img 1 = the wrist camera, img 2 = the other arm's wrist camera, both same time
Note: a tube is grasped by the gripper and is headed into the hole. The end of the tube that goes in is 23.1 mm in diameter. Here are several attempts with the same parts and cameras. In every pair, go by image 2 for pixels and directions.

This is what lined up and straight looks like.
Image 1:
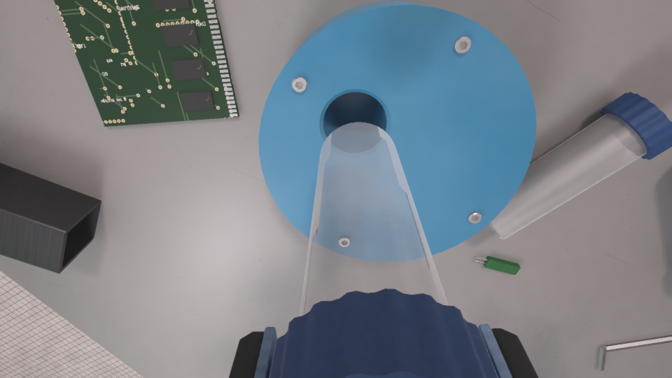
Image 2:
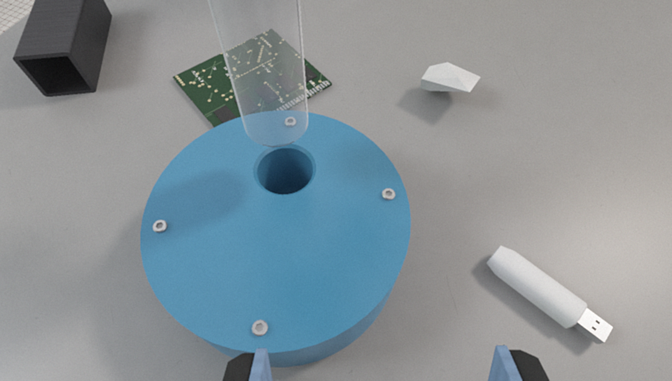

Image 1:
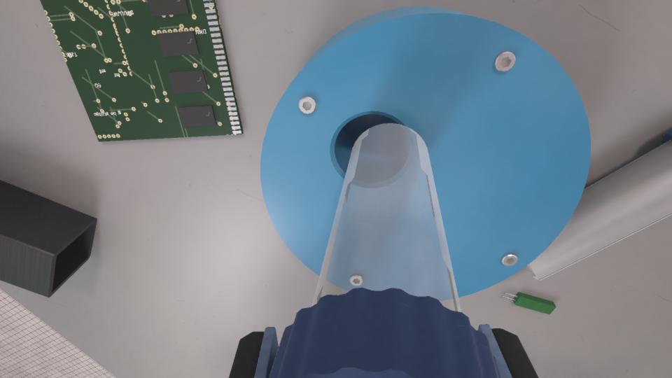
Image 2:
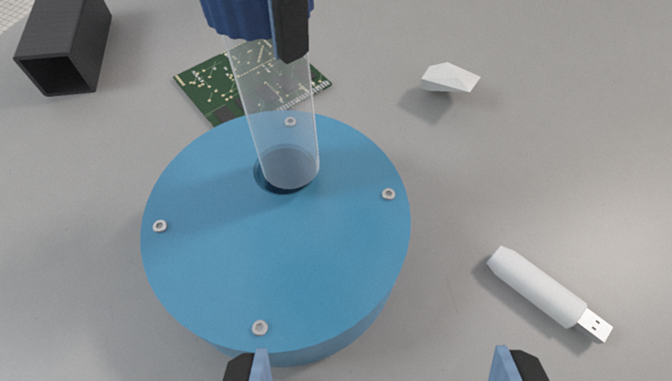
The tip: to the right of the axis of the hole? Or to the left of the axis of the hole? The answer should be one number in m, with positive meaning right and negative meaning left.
0.003
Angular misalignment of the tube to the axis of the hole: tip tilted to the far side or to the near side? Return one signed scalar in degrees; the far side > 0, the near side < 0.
-4
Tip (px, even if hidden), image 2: [291, 166]
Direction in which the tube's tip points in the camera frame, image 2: [0.03, 0.56, 0.83]
